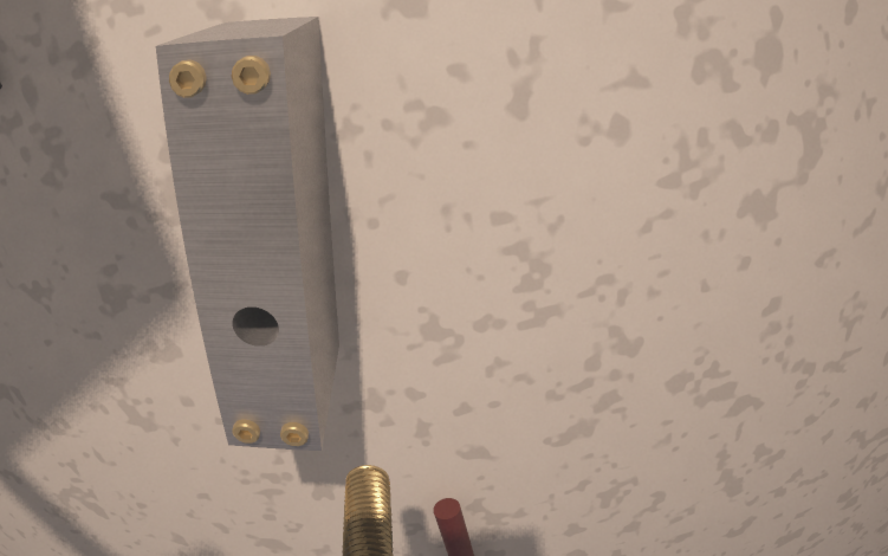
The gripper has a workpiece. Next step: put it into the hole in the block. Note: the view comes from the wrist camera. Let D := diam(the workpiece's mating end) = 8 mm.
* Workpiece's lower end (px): (367, 479)
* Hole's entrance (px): (255, 327)
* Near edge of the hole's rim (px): (257, 307)
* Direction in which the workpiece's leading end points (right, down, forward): [0.00, -0.29, 0.96]
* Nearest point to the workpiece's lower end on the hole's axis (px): (233, 383)
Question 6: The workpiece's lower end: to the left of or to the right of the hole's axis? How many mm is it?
Right, 25 mm
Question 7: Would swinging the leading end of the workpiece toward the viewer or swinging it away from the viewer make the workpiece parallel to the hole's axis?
Toward
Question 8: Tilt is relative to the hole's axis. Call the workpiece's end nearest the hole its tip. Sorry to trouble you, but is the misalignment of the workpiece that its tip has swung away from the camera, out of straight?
Yes
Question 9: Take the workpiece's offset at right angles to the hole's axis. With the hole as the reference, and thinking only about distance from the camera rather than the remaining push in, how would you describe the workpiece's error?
Further from the camera than the target
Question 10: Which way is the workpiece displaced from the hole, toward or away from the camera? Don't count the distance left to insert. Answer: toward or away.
away
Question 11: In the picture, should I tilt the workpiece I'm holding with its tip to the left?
No
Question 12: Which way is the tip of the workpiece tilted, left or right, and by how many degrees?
Left, 2 degrees
